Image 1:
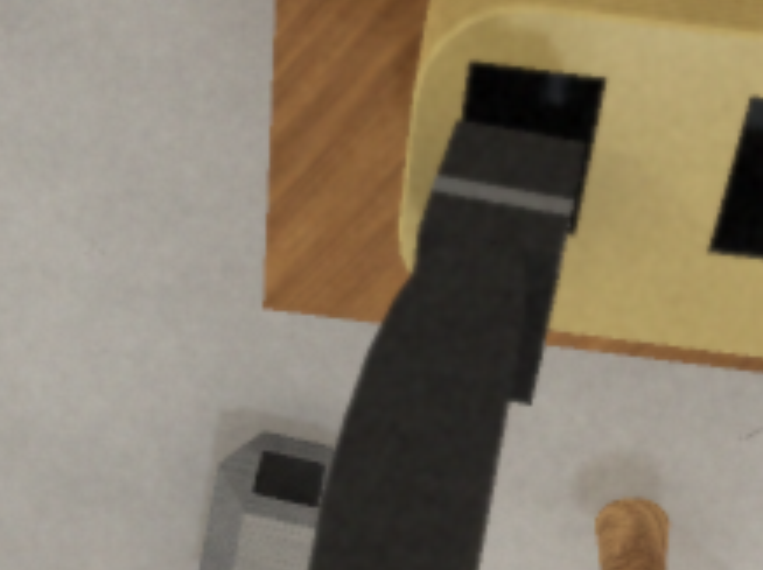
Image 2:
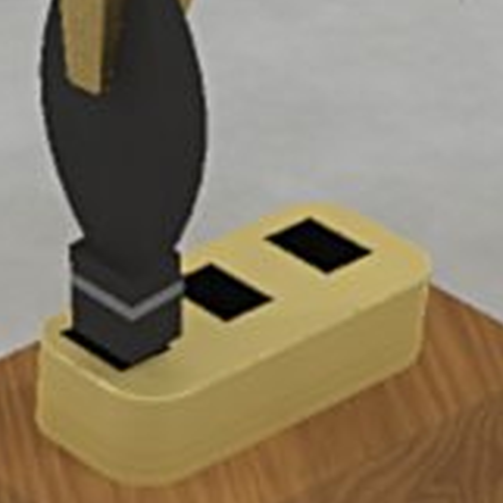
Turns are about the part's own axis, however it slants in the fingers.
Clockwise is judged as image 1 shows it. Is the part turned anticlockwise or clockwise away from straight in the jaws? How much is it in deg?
Clockwise, 5 deg
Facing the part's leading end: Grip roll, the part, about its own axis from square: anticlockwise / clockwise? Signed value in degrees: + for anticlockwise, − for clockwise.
5
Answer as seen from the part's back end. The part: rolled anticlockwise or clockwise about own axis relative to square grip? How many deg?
Clockwise, 5 deg
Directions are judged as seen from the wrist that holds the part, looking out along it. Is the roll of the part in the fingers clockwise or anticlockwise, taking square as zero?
Clockwise
